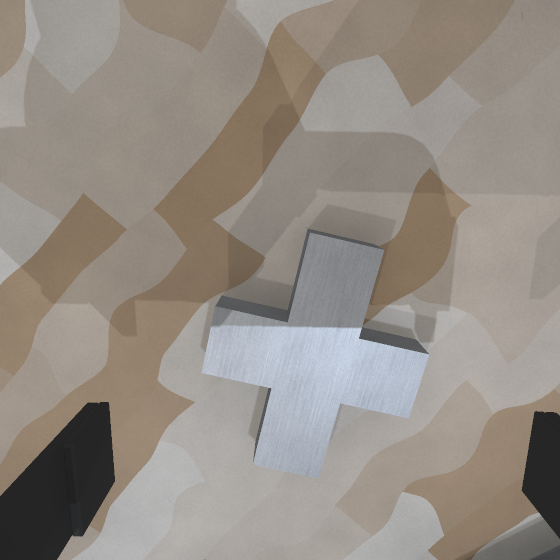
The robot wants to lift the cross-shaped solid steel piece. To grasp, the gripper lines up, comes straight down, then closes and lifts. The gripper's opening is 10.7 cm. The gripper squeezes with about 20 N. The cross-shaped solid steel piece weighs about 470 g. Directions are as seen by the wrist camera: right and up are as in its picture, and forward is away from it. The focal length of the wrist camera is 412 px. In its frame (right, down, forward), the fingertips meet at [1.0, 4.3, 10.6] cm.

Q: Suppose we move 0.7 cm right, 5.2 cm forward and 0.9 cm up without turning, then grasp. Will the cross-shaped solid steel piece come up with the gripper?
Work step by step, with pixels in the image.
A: Open fingertips: [184, 365] and [463, 370]
Their height above the table: 1.0 cm
Way in: clear.
The fingers overlap it by 0.6 cm from their tips.
Width at the pads: 8.3 cm
Once gripped, the pads press on it head-on.
Weight: about 470 g
Center of mass: [313, 355], 0.4 cm horizontally from the middle of where it's gripped
The pads can hold that.
Answer: Yes.

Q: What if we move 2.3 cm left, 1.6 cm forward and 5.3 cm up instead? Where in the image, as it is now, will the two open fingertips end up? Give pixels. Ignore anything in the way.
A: [60, 243] and [417, 249]
